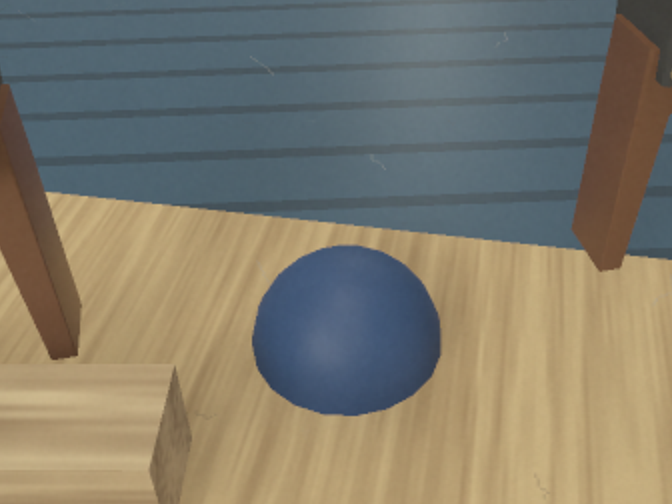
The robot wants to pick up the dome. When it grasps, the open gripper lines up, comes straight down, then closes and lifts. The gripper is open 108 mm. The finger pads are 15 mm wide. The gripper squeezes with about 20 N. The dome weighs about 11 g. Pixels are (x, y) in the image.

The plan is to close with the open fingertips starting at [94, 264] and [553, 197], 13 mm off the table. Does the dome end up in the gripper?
No
